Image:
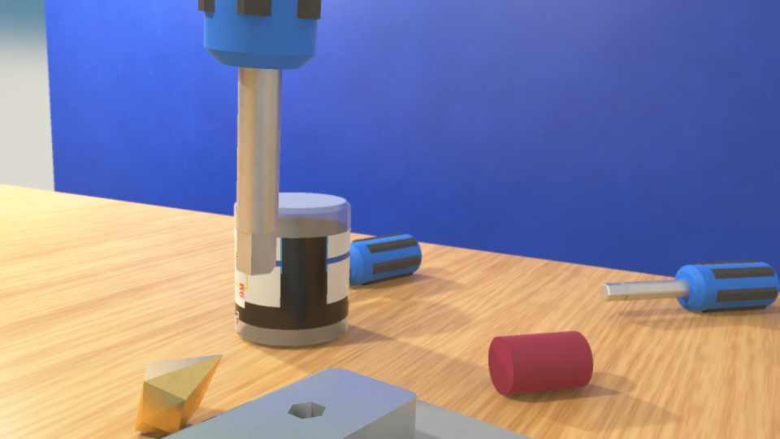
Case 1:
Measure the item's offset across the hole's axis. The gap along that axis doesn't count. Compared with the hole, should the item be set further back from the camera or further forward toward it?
Further back
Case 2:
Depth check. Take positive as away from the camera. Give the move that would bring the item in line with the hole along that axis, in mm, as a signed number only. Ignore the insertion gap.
+7
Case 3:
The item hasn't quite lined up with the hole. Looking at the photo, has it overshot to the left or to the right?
It has overshot to the left.
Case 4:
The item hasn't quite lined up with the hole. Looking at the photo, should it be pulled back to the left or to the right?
It should be pulled back to the right.
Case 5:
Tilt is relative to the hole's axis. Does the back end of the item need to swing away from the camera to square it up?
Yes
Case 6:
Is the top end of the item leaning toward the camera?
Yes
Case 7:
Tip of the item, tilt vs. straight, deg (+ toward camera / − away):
-7°
